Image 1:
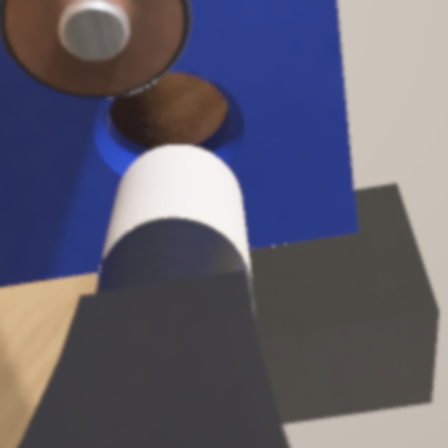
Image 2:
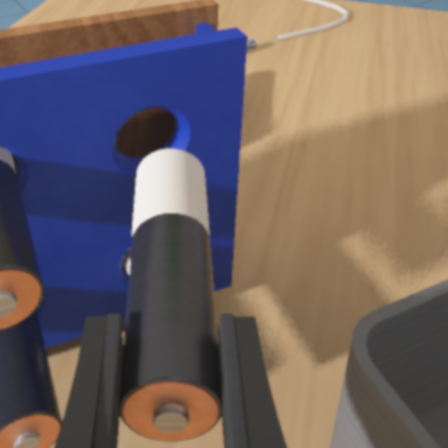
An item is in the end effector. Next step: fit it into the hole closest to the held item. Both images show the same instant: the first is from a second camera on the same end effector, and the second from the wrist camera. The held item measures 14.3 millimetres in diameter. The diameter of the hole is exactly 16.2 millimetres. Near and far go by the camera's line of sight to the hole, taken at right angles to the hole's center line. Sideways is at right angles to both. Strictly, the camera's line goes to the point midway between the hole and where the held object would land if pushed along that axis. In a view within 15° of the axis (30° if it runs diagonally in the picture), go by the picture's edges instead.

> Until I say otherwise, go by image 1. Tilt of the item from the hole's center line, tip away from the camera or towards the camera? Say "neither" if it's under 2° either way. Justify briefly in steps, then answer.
If it were straight, the item would be seen about 45° from end-on
It's seen about 24° from end-on
Its back end leans 45 - 24 = 21° towards the camera, so its tip points away from the camera
Final answer: away
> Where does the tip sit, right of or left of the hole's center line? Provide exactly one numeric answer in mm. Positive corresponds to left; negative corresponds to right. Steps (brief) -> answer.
Tip at (178, 204), hole at (169, 131)
Gap along the axis ≈ 13.7 mm
Pushed straight in, it lands at (173, 126)
Its miss has a component of 4.6 px right
Scale that way ≈ 7.77 px/mm
Offset = 4.6 / 7.77 = 0.6 mm
Final answer: -0.6
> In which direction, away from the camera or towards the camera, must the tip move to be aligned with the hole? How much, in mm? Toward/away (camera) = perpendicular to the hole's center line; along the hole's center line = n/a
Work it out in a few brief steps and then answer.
Image 1: tip at (178, 204), hole at (169, 131)
Image 2: tip at (170, 175), hole at (151, 141)
Let g be the gap along the axis, d the offset away from image 1's camera, and s the offset to the right in image 1
s ≈ 0.6 mm
In image 1 it looks 8.3 mm out along the axis: 0.64 g + 0.77 d = 8.3
In image 2 it looks -0.3 mm across the axis (right is positive): 0.85 d + 0.53 s = -0.3
Solving: g = 13.8 mm, d = -0.7 mm
Final answer: away, 0.7 mm
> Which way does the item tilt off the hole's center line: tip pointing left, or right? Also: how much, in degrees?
right, 3°
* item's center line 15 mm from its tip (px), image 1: (175, 267)
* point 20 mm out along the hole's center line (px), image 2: (185, 195)
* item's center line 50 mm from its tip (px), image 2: (170, 413)
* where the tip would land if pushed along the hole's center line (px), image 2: (149, 140)
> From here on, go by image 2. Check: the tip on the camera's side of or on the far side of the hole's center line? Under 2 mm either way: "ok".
ok
